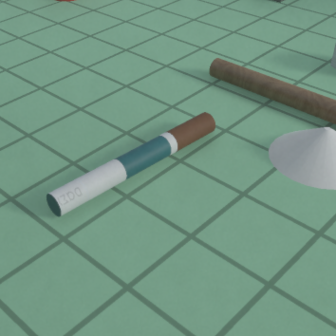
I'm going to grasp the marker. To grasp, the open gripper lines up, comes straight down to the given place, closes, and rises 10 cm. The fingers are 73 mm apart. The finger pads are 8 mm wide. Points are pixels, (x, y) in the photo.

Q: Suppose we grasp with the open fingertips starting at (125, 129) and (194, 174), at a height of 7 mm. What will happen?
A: It's held firmly, and lifts cleanly.
